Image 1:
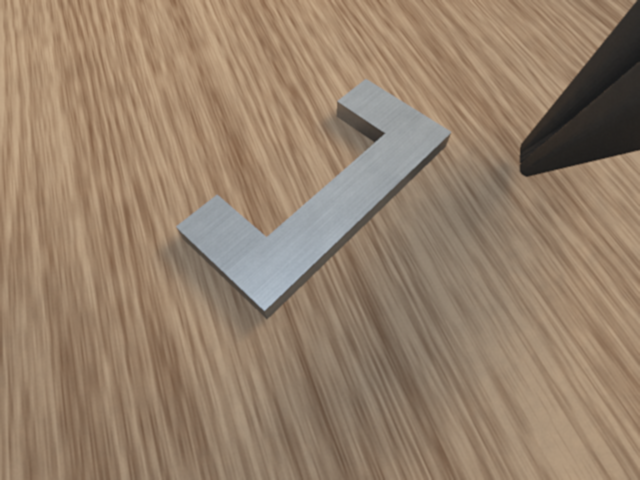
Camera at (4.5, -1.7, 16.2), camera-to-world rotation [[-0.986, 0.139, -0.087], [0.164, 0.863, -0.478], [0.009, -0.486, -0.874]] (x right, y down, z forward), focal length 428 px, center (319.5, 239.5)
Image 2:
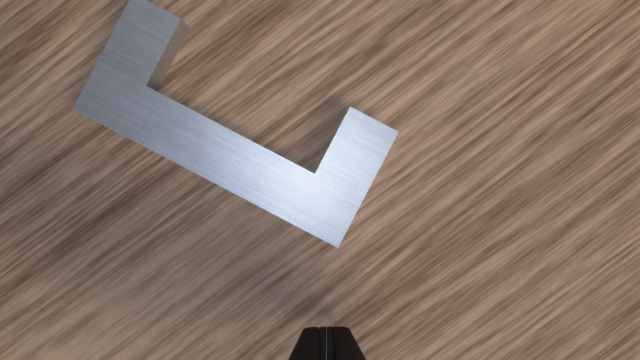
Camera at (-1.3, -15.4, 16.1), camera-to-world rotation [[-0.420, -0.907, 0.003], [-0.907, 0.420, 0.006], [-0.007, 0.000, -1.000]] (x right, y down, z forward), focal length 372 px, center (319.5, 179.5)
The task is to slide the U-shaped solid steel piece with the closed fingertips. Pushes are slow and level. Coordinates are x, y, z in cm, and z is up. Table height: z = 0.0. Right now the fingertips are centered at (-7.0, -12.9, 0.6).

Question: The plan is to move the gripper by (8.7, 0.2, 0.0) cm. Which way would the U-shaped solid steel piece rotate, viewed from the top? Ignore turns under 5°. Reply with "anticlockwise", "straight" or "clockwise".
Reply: anticlockwise

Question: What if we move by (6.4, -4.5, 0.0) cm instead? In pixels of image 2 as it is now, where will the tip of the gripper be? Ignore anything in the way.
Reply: (359, 143)

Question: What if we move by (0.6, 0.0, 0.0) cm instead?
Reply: (320, 317)

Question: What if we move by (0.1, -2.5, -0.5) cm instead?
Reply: (379, 298)
